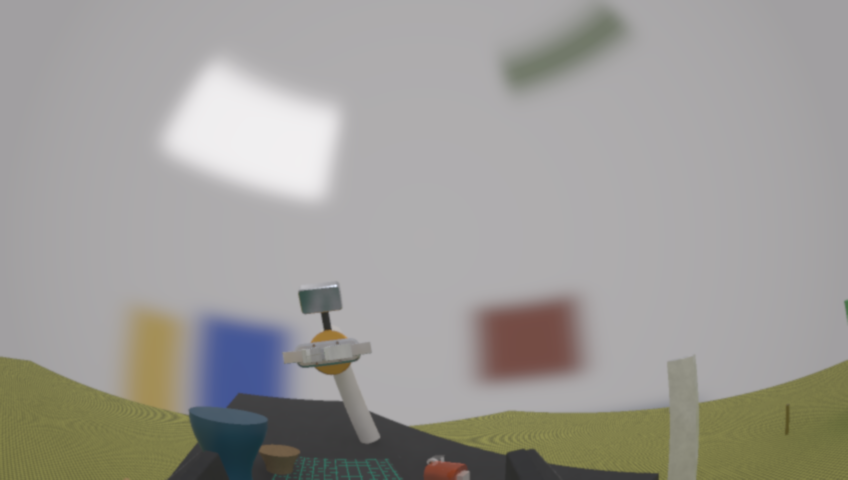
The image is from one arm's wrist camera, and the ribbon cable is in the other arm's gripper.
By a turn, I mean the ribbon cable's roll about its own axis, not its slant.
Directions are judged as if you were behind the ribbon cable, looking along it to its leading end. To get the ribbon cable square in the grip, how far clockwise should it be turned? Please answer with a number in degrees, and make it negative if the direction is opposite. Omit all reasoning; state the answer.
-6

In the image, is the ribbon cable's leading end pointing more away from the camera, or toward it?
Toward

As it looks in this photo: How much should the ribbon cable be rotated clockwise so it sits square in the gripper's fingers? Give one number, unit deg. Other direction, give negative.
6

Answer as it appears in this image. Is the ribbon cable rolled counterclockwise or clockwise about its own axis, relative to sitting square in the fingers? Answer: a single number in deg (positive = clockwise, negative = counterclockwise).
-6
